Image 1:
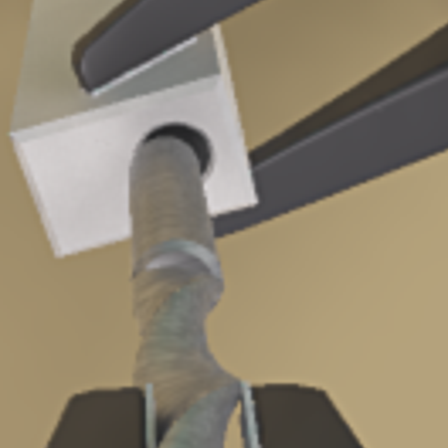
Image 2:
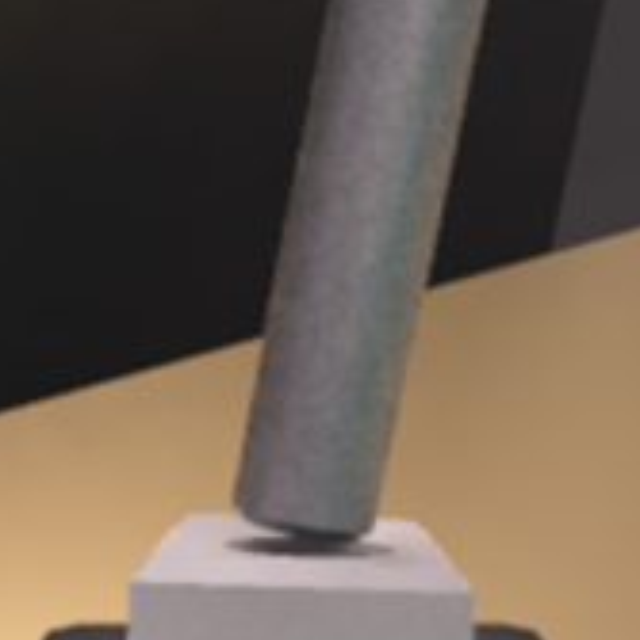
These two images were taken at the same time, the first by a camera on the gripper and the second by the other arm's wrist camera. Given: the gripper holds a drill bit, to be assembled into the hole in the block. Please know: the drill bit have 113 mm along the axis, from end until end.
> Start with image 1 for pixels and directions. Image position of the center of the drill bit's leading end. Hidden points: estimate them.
(164, 169)
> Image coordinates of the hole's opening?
(174, 159)
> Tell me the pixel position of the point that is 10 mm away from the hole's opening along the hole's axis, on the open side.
(177, 188)
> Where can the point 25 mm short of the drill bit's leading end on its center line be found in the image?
(169, 218)
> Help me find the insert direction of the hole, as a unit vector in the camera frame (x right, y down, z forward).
[-0.02, -0.50, 0.86]
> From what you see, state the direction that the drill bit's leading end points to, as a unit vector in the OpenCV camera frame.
[-0.01, -0.34, 0.94]
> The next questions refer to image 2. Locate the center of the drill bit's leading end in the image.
(299, 528)
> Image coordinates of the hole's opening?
(308, 547)
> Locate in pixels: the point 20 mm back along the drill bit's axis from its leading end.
(353, 264)
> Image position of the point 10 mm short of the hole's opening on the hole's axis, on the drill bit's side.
(312, 411)
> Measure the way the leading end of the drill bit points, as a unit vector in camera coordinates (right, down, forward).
[-0.19, 0.97, 0.11]
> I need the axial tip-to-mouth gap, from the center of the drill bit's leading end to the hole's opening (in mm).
1
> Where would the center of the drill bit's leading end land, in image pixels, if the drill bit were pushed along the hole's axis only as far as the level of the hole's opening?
(298, 543)
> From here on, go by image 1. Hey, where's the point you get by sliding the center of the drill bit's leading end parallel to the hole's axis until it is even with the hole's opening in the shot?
(164, 166)
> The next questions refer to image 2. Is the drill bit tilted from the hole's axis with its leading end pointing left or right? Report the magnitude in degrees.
10° left
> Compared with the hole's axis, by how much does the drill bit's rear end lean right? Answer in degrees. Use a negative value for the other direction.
10
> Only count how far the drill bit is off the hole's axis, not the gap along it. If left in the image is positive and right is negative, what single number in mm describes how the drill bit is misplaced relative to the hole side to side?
+1 mm
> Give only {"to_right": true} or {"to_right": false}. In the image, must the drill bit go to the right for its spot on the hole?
{"to_right": true}
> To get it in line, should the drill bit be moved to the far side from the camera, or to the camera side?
To the camera side, 2 mm.
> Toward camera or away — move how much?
2 mm toward the camera.
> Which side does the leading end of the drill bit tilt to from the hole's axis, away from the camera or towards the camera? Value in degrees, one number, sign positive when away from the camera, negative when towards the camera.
3
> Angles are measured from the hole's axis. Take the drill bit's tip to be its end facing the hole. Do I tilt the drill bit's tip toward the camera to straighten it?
Yes.
